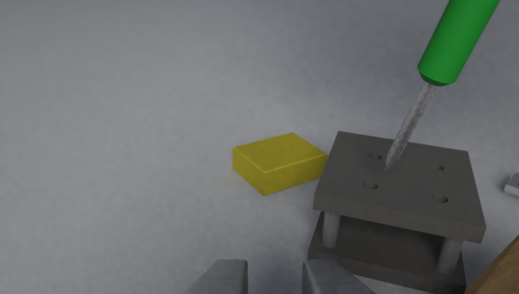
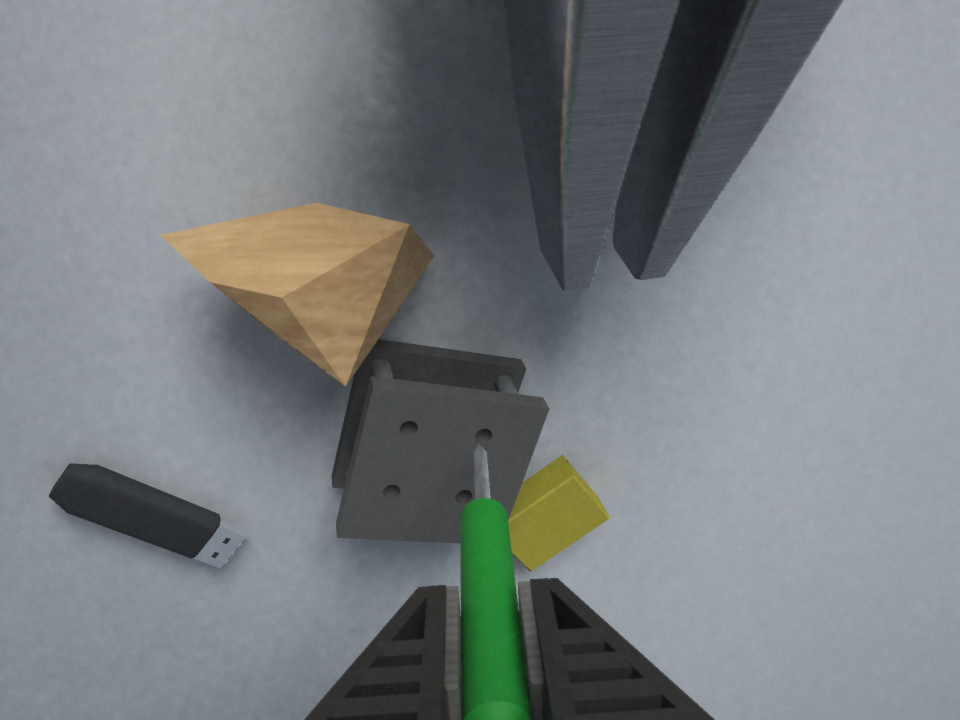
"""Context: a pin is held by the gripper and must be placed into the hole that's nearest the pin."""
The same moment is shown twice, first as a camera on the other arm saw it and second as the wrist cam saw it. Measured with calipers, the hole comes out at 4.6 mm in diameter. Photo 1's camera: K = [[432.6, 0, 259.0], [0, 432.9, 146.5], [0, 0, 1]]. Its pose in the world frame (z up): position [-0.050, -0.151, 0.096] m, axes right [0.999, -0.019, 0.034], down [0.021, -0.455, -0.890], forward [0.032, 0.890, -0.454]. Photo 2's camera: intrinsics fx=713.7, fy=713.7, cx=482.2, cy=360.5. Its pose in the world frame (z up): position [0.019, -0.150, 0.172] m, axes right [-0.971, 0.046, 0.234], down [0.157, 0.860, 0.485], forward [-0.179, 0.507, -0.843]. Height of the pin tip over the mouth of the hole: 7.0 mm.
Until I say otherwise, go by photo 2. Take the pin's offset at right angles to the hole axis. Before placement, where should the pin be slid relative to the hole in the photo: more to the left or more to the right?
It should be slid more to the right.
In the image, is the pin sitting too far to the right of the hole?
No
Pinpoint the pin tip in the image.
(479, 444)
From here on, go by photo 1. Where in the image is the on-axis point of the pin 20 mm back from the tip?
(415, 113)
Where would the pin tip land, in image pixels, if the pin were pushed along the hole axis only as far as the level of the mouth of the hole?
(381, 190)
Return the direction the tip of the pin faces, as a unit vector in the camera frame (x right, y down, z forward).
[-0.23, 0.79, 0.57]
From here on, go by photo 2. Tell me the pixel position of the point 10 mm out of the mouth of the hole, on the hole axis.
(493, 459)
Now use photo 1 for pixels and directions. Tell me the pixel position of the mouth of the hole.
(370, 185)
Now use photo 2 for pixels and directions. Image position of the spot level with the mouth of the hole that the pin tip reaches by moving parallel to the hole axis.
(473, 428)
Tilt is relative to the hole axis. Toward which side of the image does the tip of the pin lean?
Right
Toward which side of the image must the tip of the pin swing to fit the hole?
Left
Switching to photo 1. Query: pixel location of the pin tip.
(385, 170)
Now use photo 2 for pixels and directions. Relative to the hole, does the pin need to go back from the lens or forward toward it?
Back from the lens, 3.4 mm.
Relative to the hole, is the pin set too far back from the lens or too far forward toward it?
Too far forward toward the lens, 3.4 mm.
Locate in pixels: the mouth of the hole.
(483, 435)
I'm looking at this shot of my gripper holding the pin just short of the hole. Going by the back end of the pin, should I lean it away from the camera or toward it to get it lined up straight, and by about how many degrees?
Away from the camera, 12°
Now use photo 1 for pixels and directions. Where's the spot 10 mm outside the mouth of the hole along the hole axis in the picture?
(375, 156)
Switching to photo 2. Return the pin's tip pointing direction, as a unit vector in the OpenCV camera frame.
[-0.03, -0.37, 0.93]
